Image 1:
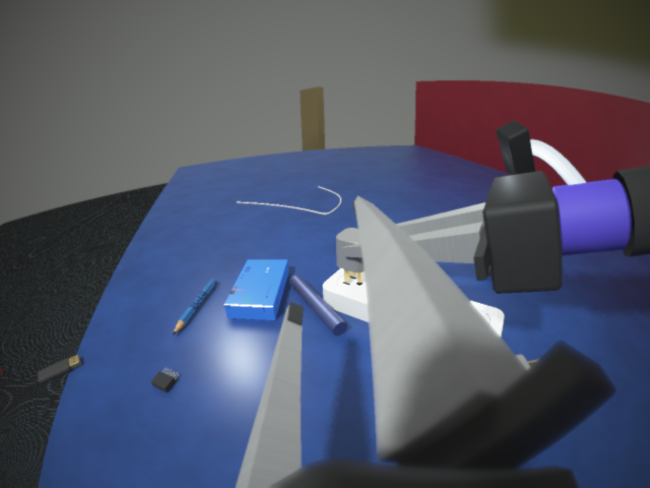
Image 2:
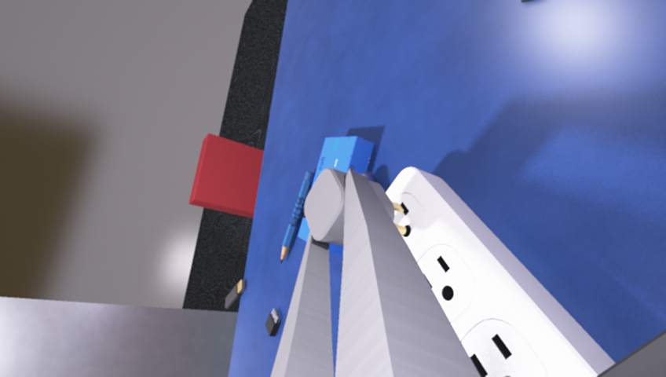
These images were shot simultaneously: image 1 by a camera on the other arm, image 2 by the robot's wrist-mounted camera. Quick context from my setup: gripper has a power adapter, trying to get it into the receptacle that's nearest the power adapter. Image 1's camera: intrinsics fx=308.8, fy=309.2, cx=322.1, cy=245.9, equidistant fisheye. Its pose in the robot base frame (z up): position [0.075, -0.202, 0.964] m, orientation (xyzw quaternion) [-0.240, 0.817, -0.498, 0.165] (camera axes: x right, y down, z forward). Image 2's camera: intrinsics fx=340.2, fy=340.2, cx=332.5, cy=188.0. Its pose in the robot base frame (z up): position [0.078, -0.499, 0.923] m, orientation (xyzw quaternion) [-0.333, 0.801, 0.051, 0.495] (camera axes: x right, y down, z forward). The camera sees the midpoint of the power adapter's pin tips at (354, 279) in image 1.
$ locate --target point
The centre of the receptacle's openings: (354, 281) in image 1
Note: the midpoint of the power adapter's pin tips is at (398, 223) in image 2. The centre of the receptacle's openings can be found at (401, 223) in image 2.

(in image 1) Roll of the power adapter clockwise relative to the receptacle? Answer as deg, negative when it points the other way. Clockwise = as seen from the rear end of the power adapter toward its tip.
0
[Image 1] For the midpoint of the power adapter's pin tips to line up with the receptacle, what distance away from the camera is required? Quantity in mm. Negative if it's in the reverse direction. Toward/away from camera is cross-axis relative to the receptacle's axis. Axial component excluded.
0.2
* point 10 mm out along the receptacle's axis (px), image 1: (354, 273)
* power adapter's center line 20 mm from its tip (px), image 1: (354, 262)
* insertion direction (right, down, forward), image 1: [0.03, 0.89, 0.45]
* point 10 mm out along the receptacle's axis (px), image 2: (387, 219)
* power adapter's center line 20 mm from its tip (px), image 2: (369, 215)
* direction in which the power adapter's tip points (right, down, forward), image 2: [0.83, 0.25, 0.50]
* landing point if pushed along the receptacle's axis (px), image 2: (401, 224)
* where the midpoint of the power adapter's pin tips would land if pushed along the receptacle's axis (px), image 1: (354, 282)
